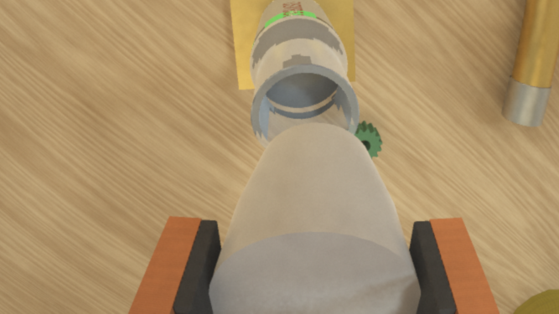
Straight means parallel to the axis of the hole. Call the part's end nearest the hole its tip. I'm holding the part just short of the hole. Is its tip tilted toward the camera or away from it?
Toward the camera.

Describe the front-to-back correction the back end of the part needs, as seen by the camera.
Leaning toward the camera

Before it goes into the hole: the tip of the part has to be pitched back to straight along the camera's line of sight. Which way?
Away from the lens

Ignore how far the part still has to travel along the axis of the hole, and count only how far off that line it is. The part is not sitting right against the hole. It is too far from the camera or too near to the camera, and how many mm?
Too near to the camera, by 7.3 mm.

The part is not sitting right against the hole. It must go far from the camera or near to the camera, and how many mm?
Far from the camera, by 7.3 mm.

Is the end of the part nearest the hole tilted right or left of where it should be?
right

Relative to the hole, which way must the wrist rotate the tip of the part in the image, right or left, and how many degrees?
Left, 5 degrees
